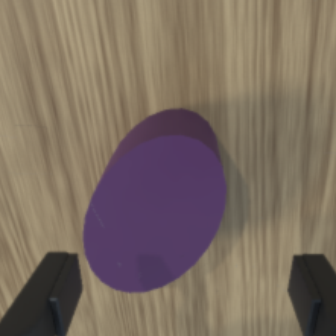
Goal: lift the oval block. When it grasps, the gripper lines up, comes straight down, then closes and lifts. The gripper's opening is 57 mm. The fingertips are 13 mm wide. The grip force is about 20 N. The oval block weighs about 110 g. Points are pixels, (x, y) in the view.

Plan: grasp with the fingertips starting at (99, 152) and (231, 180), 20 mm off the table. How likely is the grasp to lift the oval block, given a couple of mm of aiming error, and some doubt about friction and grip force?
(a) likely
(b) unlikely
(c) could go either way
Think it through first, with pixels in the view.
Way in: clear.
The fingers overlap it by 19 mm from their tips.
Width at the pads: 49 mm
Once gripped, the pads press on it about 10° from head-on.
Weight: about 110 g
Center of mass: (155, 200), 17 mm horizontally from the middle of where it's gripped
The pads can hold that.
Answer: a
